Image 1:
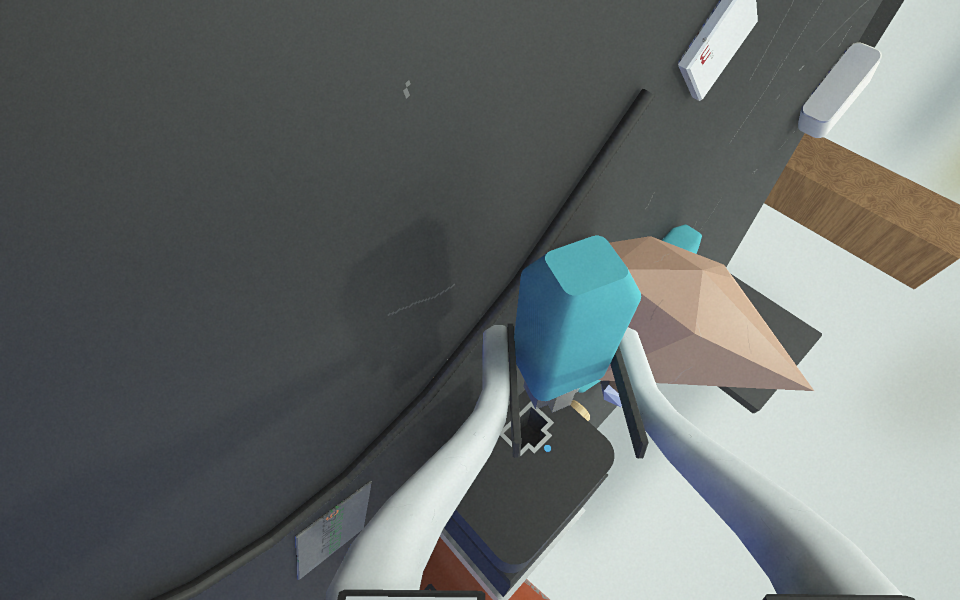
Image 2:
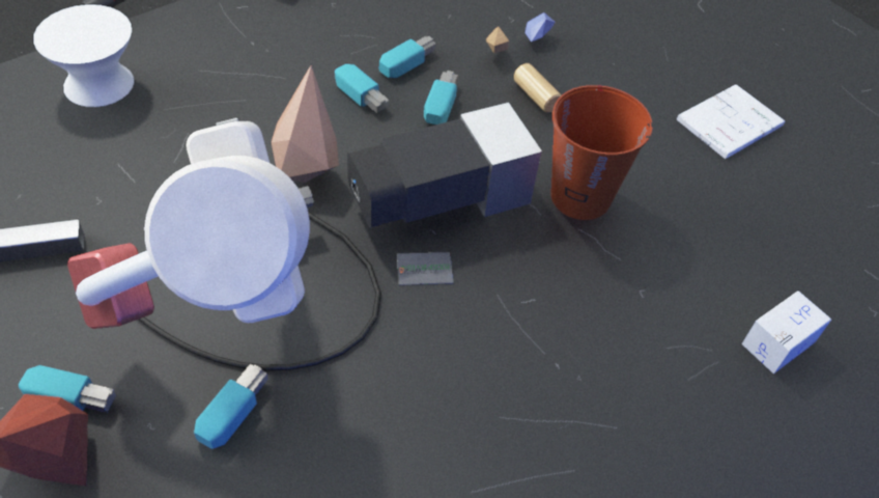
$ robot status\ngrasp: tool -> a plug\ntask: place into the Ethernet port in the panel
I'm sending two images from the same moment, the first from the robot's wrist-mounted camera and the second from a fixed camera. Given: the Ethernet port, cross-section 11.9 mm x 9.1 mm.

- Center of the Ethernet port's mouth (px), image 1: (526, 427)
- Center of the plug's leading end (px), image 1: (550, 389)
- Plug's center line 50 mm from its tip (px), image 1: (585, 266)
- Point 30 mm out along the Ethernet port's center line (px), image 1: (535, 386)
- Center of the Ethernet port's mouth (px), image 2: (355, 190)
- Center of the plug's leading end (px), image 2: (310, 196)
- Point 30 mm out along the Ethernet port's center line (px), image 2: (311, 202)
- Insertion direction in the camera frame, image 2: [0.92, -0.27, 0.29]
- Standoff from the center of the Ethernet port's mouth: 29 mm
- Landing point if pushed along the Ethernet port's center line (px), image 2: (353, 184)
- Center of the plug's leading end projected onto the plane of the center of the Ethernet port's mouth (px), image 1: (539, 429)
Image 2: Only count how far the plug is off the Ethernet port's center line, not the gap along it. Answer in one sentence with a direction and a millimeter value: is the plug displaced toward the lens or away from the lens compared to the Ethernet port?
It is displaced 1 mm toward the lens.
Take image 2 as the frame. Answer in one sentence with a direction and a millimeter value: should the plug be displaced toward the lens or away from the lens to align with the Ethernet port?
It should be displaced 1 mm away from the lens.
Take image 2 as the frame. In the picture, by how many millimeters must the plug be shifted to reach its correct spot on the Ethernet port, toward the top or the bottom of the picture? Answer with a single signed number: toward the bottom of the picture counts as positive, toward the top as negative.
+4 mm
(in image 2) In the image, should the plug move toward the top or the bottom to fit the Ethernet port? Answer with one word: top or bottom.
bottom
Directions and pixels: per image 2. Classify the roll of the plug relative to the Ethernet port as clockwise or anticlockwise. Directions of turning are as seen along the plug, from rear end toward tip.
Clockwise
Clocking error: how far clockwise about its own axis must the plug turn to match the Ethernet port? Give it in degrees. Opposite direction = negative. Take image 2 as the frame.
-20
